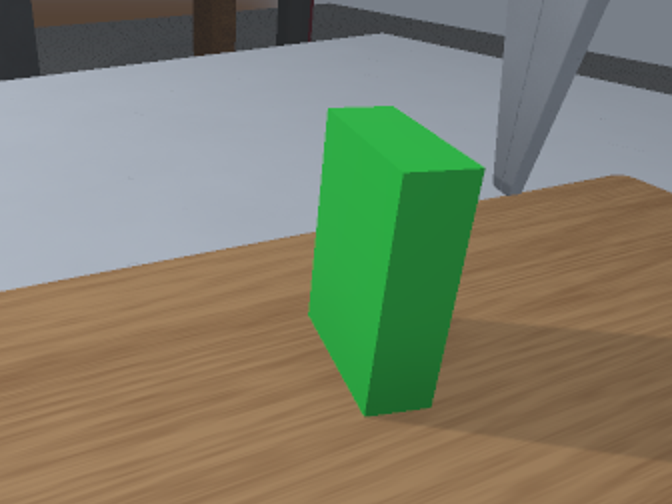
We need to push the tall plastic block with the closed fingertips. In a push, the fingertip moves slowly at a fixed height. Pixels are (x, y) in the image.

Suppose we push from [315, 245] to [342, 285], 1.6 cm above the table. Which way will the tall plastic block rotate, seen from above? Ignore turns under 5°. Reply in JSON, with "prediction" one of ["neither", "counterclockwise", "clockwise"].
{"prediction": "neither"}
